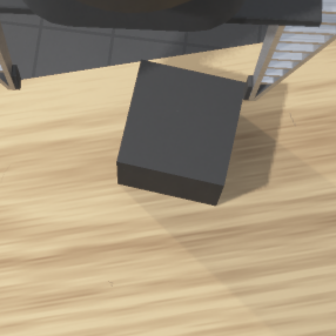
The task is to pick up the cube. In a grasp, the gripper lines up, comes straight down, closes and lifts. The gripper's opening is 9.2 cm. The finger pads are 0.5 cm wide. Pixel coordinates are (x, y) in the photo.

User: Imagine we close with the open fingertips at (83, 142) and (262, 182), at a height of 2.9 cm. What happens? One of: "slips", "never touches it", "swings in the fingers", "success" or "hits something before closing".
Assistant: success
